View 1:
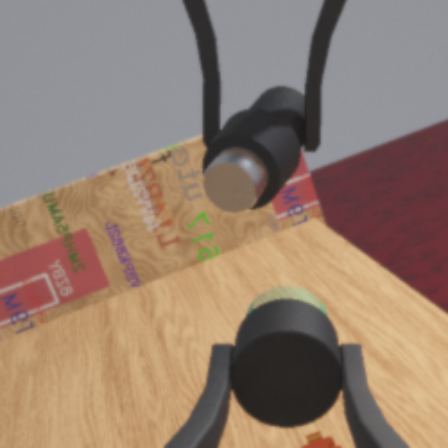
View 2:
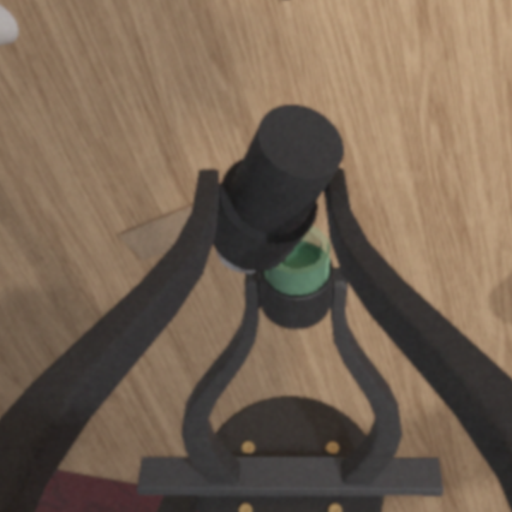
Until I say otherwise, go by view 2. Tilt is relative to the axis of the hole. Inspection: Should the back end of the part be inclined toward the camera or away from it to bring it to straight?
The back end should be inclined 11° away from the camera.
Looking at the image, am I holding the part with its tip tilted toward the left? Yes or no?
Yes
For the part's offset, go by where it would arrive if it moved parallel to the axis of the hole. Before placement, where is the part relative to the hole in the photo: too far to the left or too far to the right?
It's too far to the left.
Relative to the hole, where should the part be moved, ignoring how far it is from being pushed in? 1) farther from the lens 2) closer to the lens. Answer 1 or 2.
1
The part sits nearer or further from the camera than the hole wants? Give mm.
Nearer, 22.4 mm.
